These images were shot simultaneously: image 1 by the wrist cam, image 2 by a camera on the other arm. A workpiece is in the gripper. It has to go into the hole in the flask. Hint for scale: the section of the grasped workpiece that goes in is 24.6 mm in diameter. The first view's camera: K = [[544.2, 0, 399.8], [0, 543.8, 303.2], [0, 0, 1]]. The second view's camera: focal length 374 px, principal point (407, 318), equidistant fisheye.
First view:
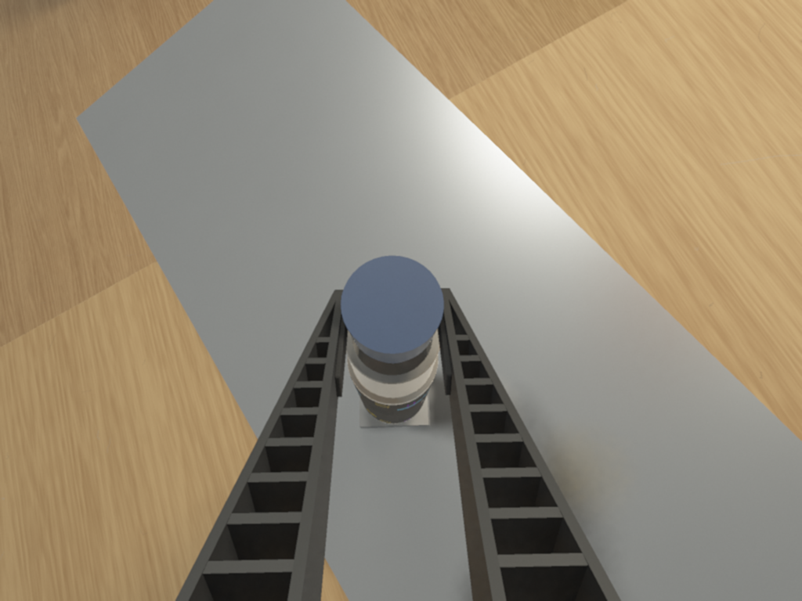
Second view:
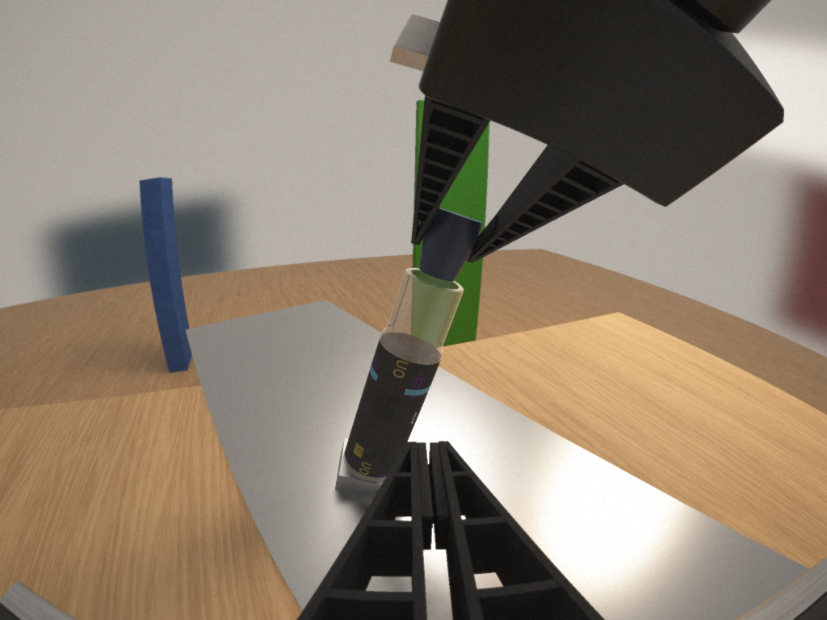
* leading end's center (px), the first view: (392, 333)
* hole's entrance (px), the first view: (392, 335)
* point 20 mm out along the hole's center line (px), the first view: (392, 318)
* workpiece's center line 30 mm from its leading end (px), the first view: (392, 304)
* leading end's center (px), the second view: (436, 273)
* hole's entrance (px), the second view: (434, 279)
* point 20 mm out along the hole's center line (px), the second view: (448, 241)
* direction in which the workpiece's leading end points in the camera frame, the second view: [-0.30, 0.89, 0.33]
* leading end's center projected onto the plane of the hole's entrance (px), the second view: (435, 279)
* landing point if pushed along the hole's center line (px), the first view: (392, 335)
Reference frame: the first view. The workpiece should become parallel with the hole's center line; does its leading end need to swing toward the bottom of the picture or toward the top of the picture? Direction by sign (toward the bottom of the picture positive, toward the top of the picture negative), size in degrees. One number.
0
